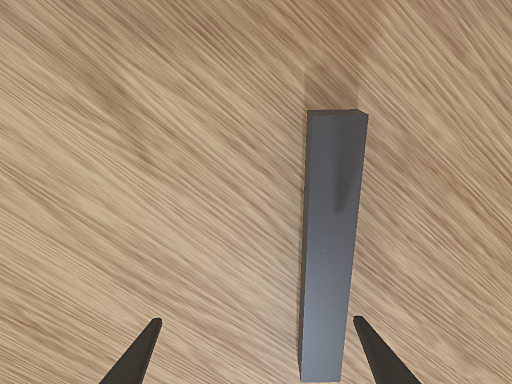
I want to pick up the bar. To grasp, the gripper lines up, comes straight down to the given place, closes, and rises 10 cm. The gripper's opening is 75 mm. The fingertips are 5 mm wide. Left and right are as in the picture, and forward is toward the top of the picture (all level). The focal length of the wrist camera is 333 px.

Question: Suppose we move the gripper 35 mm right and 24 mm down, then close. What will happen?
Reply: The fingers miss it, and close on air.

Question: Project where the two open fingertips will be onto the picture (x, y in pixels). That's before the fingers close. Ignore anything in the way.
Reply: (252, 283) and (415, 281)

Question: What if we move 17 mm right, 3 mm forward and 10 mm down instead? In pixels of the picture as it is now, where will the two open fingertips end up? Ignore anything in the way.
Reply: (207, 298) and (387, 296)

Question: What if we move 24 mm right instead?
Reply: (222, 321) and (413, 319)

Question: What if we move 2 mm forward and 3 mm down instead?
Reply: (163, 313) and (351, 311)
